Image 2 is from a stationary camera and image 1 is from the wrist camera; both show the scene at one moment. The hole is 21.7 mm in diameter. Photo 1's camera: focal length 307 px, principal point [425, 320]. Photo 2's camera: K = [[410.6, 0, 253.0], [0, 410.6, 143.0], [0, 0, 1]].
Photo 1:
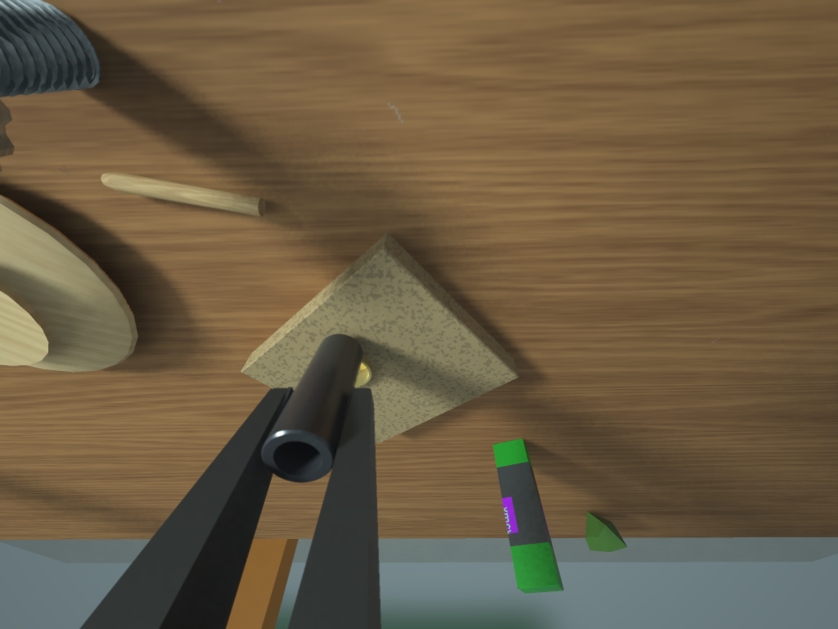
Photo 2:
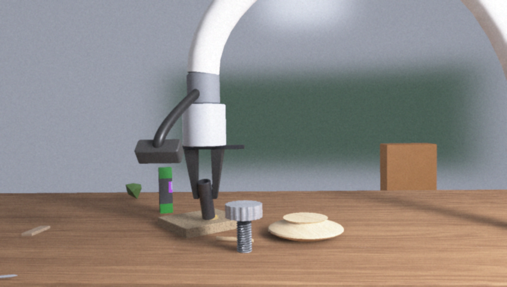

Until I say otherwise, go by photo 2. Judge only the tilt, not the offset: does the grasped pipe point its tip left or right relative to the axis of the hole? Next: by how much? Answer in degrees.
Right, 6°
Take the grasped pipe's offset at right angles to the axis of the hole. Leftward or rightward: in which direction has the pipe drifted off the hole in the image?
Leftward
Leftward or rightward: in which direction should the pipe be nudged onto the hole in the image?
Rightward
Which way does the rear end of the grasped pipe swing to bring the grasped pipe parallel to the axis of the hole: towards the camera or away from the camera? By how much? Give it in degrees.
Away, 16°
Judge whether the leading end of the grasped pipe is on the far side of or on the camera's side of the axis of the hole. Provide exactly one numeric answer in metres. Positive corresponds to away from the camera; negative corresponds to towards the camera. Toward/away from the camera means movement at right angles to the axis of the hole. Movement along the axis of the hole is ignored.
-0.017
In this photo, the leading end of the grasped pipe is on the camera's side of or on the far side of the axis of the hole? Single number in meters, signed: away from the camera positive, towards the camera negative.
-0.017
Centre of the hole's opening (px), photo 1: [347, 372]
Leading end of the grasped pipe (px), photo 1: [340, 353]
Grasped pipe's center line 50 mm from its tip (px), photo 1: [308, 432]
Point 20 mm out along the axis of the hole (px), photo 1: [339, 406]
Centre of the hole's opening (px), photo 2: [211, 216]
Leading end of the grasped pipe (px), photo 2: [208, 216]
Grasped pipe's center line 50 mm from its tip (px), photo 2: [204, 187]
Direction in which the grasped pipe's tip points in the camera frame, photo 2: [0.09, 0.94, 0.32]
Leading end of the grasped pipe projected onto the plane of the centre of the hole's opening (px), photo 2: [208, 218]
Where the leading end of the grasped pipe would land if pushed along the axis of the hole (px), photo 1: [342, 348]
